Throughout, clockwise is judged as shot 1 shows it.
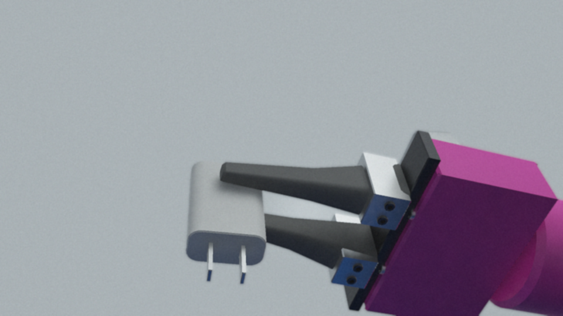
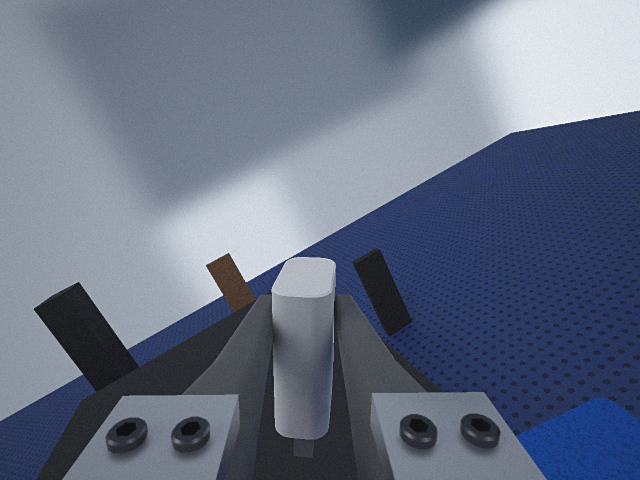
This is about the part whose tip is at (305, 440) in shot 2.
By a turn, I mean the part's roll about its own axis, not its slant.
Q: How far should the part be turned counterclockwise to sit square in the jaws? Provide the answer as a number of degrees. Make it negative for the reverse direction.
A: -7
